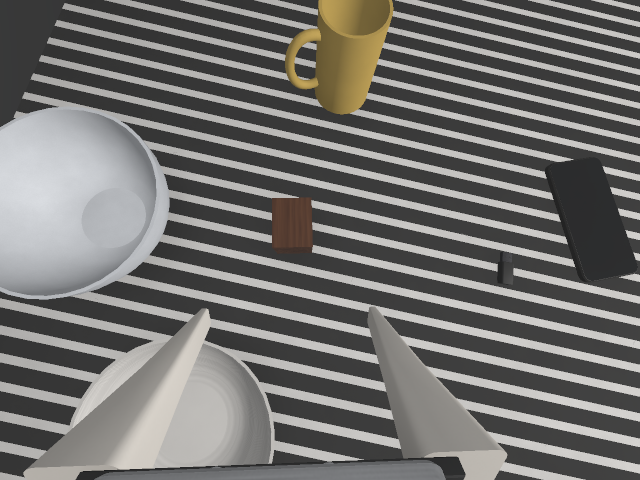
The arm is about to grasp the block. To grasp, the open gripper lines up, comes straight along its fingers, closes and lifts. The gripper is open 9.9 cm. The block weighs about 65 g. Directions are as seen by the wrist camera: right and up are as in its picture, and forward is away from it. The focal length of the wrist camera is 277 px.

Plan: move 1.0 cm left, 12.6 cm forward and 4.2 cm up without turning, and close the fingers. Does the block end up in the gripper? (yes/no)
yes

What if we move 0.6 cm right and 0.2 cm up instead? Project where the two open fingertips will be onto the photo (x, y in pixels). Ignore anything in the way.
[218, 312] and [377, 310]

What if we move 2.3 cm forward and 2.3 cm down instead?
[222, 339] and [362, 337]

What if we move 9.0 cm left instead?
[64, 316] and [226, 314]

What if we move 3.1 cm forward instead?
[226, 304] and [360, 302]

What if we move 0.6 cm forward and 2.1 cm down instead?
[213, 346] and [366, 343]

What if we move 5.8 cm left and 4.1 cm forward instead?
[155, 301] and [285, 300]

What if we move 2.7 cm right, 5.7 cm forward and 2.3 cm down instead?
[269, 324] and [388, 323]

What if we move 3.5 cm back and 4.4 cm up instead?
[181, 246] and [380, 246]
